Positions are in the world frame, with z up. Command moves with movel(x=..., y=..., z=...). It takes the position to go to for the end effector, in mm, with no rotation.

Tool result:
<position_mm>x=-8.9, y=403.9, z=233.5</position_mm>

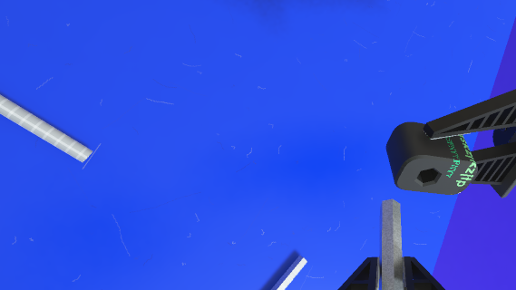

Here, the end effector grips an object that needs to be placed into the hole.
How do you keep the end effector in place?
movel(x=-8.9, y=403.9, z=233.5)
